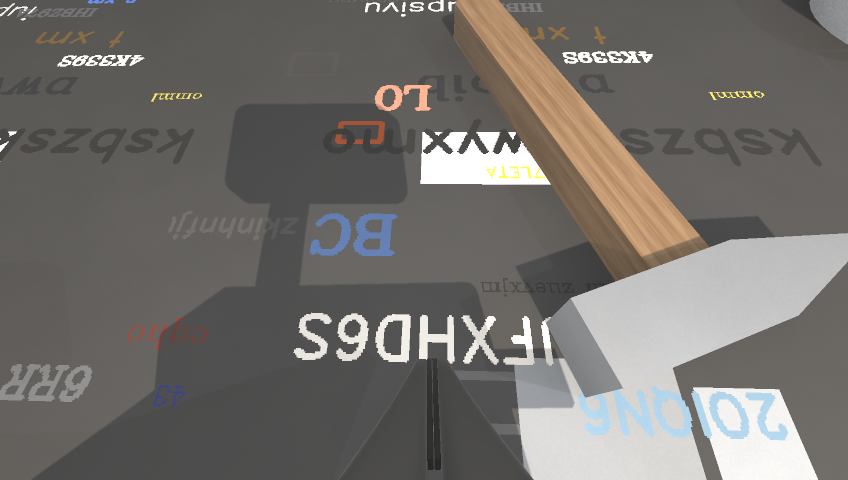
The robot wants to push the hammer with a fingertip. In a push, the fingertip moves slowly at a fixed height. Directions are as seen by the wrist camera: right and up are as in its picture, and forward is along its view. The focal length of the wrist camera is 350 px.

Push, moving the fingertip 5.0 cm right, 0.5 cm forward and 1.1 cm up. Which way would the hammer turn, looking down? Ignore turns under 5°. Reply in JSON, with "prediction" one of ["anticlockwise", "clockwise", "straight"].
{"prediction": "straight"}
